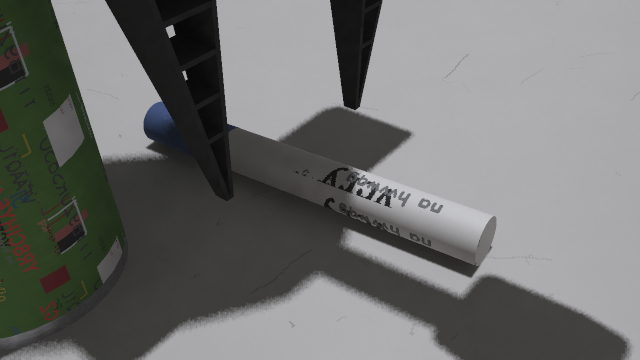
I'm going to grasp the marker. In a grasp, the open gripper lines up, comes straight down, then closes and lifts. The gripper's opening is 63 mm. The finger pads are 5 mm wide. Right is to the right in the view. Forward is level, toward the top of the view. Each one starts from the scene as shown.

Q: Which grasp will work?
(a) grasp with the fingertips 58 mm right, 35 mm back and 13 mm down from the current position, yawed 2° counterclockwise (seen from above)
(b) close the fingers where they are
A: (a)

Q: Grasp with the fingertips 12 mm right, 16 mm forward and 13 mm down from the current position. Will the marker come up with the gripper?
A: Yes

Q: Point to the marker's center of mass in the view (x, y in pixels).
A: (297, 172)
